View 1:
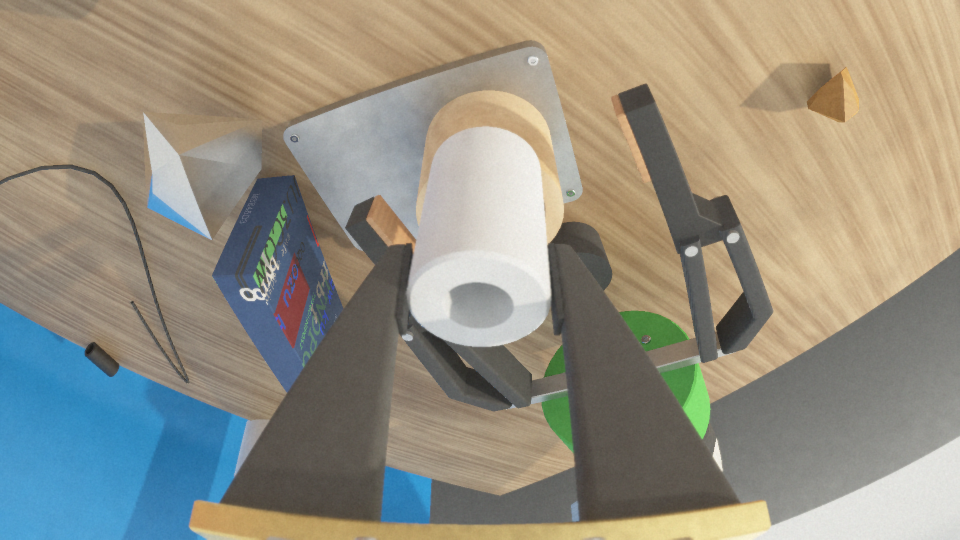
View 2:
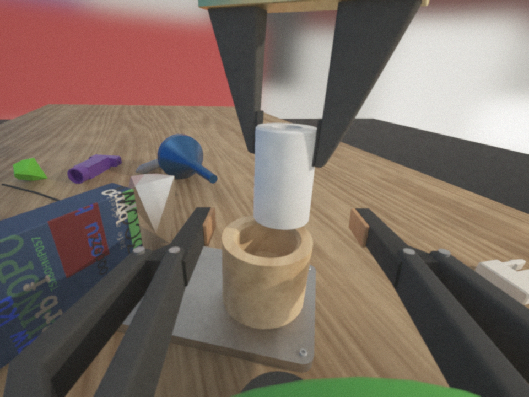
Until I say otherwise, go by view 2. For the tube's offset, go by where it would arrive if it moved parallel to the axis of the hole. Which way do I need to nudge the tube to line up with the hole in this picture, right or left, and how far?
Left, 7 mm
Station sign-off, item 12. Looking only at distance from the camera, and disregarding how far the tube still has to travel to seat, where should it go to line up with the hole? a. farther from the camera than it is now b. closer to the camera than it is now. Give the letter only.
b
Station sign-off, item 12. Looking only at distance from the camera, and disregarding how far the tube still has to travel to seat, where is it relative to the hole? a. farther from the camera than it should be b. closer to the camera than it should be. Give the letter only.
a
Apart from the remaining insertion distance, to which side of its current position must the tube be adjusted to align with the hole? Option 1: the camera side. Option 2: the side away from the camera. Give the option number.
1
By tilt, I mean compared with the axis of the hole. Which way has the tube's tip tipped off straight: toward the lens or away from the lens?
Toward the lens, by 2.6°.
